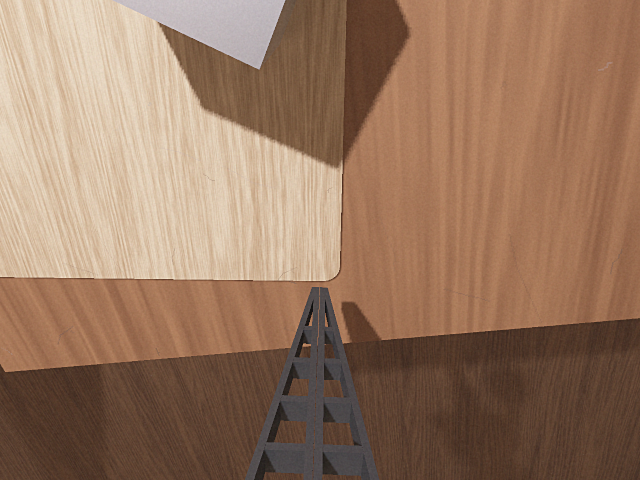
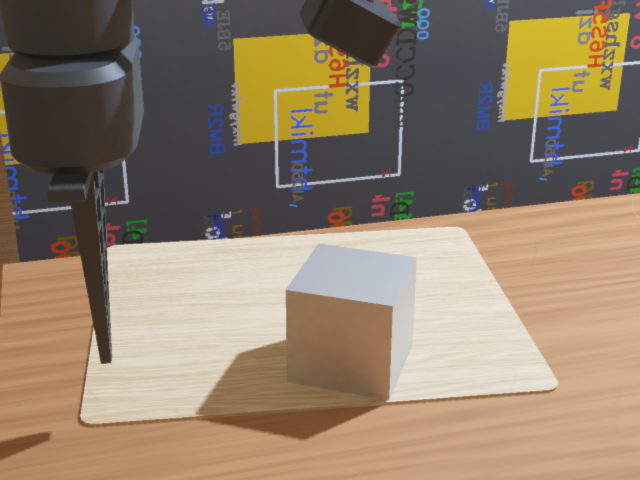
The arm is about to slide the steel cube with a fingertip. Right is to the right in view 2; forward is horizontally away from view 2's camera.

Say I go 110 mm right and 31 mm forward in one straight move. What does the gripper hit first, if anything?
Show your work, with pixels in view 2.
Path of the gripper's tip: (106, 360) to (321, 329)
Height above the table: 32 mm to 32 mm
After 91 mm, a finger hits the steel cube at (285, 289).
Answer: The steel cube
